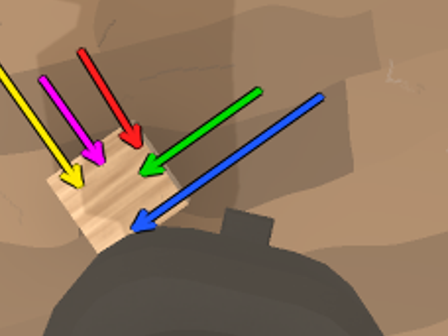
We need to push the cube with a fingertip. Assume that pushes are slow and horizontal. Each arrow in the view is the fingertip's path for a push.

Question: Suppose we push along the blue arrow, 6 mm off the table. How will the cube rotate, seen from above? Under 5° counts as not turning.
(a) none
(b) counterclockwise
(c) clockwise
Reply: c
